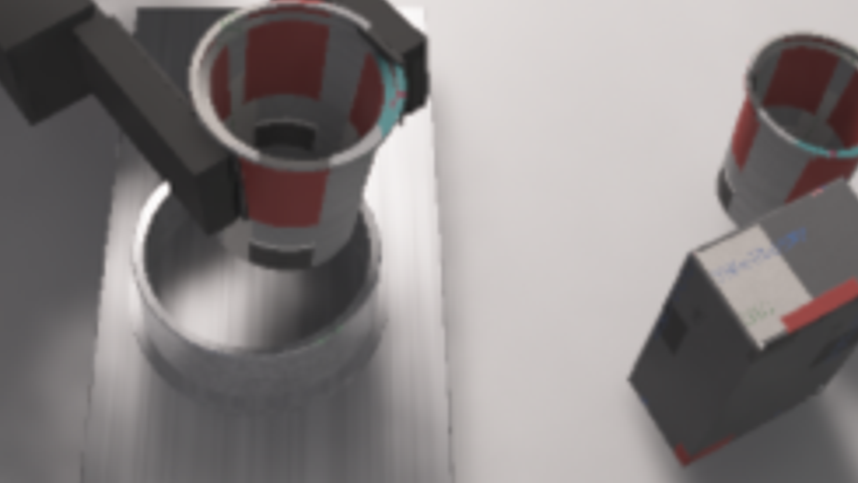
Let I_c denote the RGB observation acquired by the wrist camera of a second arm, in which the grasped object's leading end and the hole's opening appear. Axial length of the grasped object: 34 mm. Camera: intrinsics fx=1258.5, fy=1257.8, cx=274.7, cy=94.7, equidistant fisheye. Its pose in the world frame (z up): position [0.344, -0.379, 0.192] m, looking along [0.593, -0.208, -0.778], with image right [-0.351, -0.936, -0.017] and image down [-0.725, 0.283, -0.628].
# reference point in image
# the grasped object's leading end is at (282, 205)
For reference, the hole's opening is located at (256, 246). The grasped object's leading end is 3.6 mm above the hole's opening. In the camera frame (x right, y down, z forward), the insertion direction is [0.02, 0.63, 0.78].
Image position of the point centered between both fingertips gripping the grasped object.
(325, 142)
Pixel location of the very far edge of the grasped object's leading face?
(280, 144)
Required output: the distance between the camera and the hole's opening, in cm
20.7 cm
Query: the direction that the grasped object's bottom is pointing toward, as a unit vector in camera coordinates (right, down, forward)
[-0.06, 0.60, 0.80]
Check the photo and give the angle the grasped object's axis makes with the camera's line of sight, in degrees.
32°
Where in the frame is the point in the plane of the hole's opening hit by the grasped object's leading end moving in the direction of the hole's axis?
(282, 217)
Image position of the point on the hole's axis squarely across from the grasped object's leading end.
(255, 234)
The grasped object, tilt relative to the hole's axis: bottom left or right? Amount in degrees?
Left, 4°
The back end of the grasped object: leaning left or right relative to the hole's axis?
Right
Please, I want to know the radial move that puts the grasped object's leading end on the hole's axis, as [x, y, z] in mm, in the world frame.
[-3.7, 6.1, 0.0]
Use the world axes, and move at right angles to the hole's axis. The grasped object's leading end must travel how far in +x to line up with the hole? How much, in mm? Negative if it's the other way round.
-4
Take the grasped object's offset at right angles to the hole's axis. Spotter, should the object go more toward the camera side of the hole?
Yes
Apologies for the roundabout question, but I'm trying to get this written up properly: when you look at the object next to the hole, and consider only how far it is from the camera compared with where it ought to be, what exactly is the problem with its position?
It's too far from the camera
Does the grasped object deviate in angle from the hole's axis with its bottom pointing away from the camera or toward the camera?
Away
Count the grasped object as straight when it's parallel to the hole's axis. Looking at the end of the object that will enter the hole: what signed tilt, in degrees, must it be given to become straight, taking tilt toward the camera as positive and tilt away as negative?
2°
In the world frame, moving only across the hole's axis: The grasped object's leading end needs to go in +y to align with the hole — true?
Yes
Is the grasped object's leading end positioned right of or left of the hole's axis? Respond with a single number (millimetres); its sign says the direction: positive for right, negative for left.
5
